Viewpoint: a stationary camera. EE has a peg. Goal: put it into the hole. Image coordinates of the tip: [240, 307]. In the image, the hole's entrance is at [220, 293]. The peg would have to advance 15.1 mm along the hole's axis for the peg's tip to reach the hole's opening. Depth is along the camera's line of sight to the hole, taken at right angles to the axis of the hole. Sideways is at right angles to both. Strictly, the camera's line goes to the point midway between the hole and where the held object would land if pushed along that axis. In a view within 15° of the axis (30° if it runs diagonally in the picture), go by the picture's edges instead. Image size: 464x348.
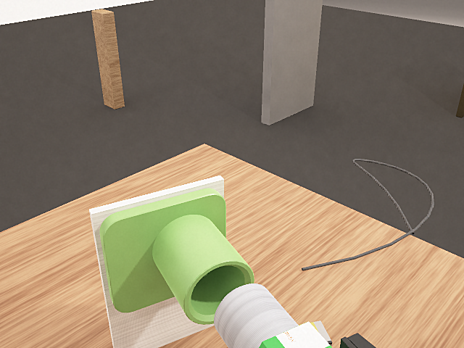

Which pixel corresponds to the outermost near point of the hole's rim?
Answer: [208, 276]
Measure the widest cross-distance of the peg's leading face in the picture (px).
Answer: 54
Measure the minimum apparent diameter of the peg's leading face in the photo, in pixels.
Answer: 34
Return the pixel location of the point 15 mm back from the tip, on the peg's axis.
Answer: [259, 332]
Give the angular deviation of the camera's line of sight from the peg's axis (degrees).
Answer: 50.7
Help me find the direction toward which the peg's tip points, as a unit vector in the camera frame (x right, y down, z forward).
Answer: [-0.47, -0.42, 0.78]
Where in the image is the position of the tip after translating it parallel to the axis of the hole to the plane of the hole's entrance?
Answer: [222, 283]
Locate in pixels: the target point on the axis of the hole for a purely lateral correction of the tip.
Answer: [237, 317]
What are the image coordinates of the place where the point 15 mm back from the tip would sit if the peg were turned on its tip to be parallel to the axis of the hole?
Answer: [259, 333]
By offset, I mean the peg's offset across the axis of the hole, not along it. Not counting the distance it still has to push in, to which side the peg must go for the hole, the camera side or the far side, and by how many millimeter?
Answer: To the far side, 4.2 mm.
